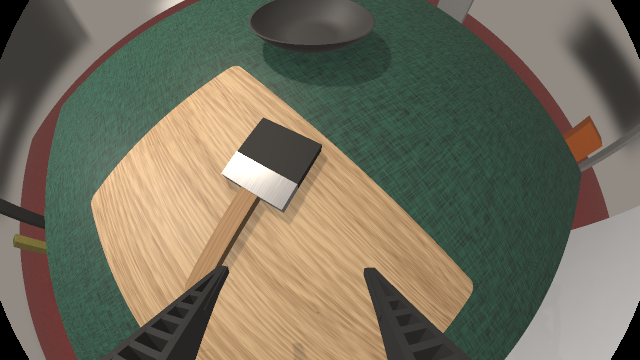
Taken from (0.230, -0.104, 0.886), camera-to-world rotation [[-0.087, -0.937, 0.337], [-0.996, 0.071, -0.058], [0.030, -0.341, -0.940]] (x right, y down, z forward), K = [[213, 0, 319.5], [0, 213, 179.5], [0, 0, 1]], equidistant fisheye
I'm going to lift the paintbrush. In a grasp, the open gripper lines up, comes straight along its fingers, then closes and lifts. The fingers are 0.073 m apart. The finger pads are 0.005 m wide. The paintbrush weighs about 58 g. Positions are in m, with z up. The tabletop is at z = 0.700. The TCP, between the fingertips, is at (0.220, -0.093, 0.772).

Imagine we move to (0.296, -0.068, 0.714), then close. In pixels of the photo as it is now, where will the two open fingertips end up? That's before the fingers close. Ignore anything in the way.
(228, 178) and (308, 178)

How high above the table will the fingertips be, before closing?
0.014 m

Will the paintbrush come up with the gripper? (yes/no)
no
